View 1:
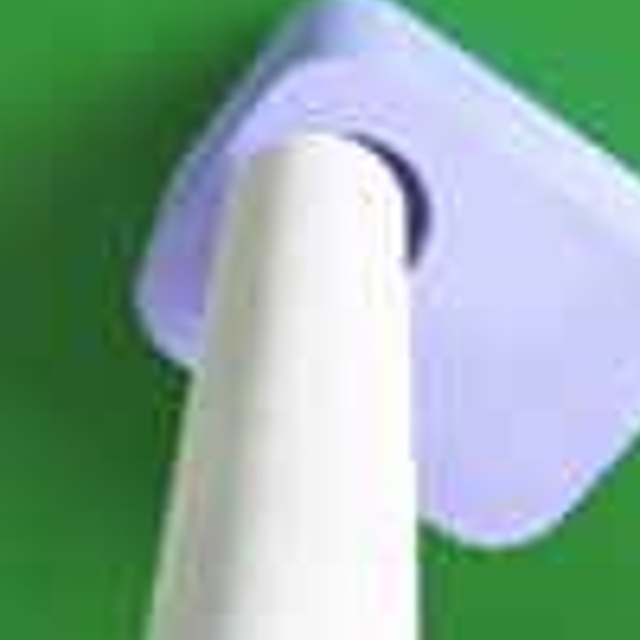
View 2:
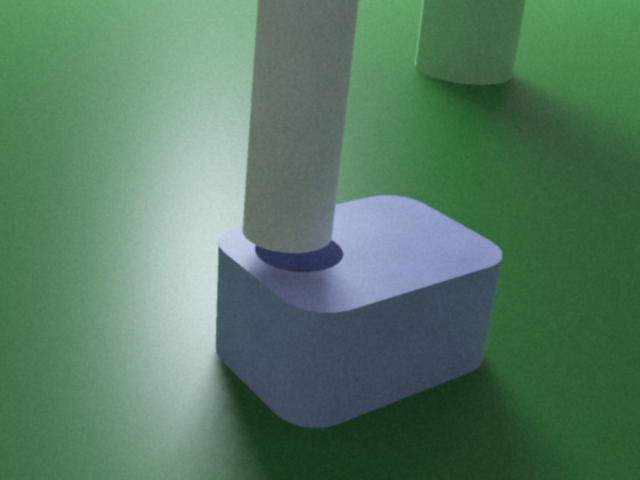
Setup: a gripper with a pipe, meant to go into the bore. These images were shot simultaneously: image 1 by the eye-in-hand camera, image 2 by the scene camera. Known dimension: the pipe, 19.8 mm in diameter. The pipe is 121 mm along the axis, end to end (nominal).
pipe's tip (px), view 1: [312, 217]
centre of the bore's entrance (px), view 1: [342, 216]
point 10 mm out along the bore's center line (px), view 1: [339, 250]
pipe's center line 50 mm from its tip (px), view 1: [296, 438]
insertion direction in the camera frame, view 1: [0.08, -0.56, 0.82]
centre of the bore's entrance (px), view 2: [299, 250]
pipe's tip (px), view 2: [287, 233]
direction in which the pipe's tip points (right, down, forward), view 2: [-0.10, 0.90, 0.42]
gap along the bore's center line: 5.4 mm
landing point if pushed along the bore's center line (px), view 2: [285, 254]
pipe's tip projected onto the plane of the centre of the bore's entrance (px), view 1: [314, 199]
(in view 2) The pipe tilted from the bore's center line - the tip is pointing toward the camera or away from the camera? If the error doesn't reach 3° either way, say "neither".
neither
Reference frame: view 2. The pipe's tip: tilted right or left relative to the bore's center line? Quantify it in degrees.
left, 1°
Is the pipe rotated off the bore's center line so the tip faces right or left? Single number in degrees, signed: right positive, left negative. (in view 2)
-1
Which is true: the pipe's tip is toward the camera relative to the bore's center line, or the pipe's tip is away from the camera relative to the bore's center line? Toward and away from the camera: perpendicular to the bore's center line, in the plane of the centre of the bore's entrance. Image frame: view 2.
toward
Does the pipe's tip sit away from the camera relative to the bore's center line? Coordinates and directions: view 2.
no
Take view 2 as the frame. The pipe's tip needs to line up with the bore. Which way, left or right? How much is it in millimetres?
right, 2.9 mm
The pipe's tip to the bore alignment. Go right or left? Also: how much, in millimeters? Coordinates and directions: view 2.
right, 2.9 mm
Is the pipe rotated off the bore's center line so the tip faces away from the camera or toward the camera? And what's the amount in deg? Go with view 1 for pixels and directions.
toward, 1°
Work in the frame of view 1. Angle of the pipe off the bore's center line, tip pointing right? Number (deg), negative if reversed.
-1
